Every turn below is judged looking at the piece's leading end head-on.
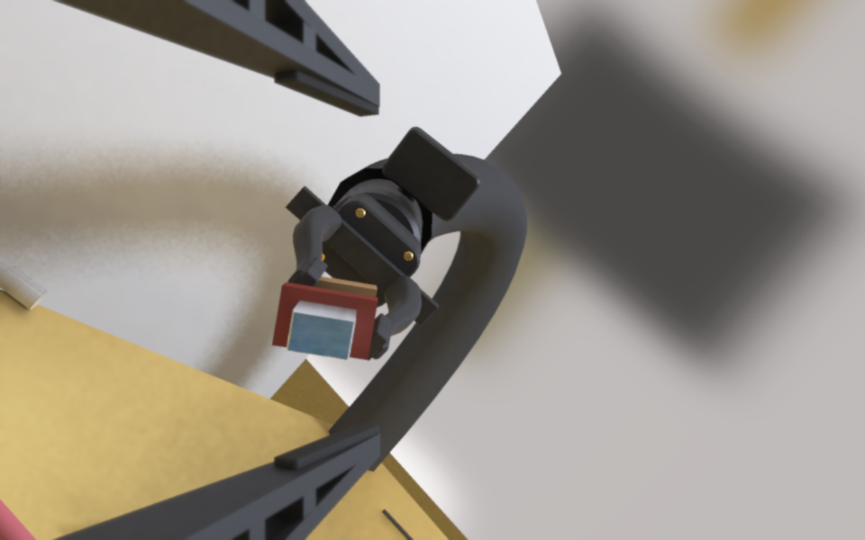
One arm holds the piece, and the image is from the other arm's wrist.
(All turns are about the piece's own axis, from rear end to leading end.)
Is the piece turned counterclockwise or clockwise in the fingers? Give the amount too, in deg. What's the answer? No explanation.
32° counterclockwise
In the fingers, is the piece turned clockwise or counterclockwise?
counterclockwise
